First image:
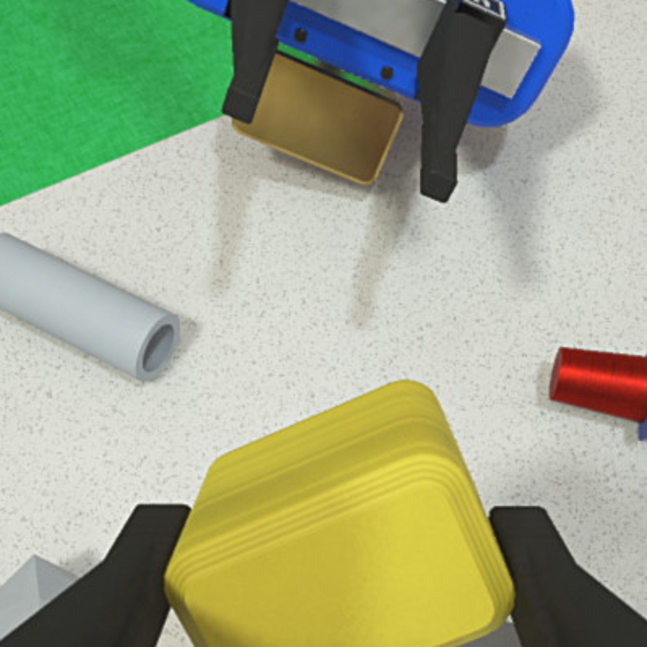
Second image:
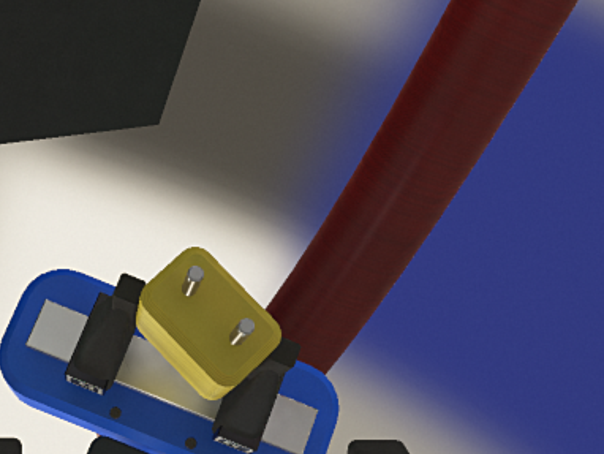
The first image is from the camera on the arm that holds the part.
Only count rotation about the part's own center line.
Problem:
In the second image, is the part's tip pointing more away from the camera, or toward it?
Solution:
Toward
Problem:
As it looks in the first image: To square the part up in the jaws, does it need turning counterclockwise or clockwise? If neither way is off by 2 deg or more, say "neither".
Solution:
Clockwise
